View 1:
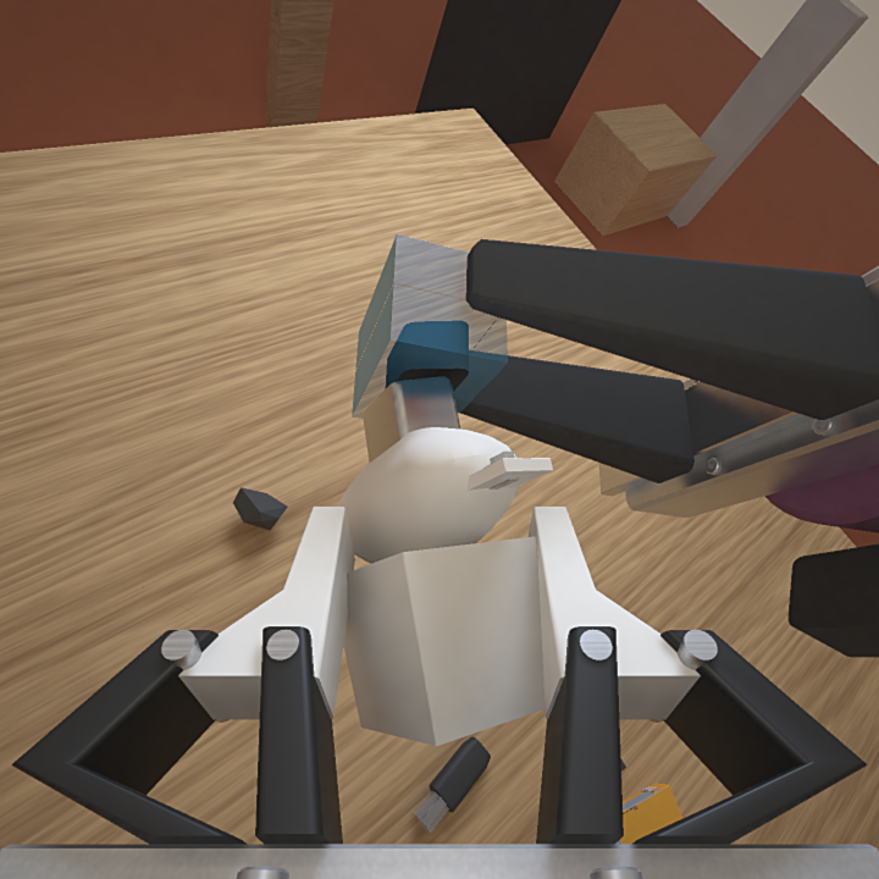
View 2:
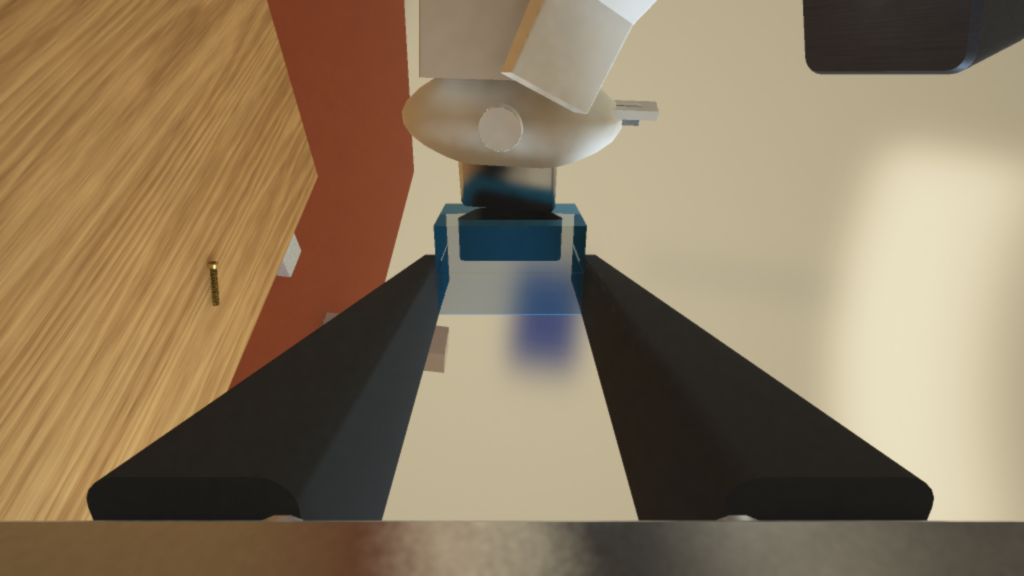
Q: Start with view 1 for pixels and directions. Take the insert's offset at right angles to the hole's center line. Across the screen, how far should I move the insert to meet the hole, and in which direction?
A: 4.5 mm to the right
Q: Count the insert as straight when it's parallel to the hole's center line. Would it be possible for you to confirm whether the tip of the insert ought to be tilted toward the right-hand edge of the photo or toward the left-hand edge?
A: It ought to be tilted toward the right-hand edge.
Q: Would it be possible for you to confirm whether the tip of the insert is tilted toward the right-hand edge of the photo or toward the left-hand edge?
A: It is tilted toward the left-hand edge.
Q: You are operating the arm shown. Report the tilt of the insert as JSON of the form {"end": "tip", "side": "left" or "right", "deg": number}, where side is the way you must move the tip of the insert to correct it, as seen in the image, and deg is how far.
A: {"end": "tip", "side": "right", "deg": 11}
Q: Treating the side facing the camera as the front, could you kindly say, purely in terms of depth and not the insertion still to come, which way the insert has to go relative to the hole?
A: Toward the back
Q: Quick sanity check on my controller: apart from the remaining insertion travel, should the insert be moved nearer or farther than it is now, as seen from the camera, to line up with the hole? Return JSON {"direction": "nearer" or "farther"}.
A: {"direction": "farther"}
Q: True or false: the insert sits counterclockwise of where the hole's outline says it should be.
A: False.
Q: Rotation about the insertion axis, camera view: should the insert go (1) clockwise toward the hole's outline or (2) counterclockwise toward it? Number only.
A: 2
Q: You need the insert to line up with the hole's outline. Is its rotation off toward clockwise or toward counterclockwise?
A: It's off toward clockwise.
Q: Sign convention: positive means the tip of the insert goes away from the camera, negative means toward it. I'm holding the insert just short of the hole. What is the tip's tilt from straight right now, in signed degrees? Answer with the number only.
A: -4
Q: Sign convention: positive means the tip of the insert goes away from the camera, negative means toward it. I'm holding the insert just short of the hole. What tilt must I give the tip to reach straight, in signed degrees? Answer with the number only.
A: 4
